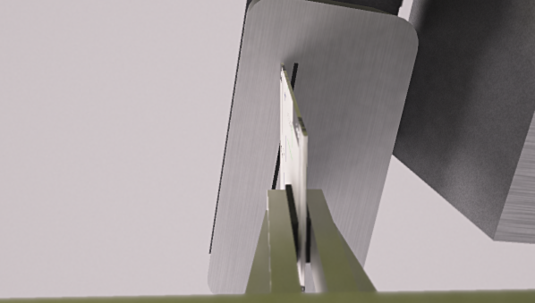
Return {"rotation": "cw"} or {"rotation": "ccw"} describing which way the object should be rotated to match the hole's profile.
{"rotation": "cw"}

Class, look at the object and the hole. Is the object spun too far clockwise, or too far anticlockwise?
anticlockwise
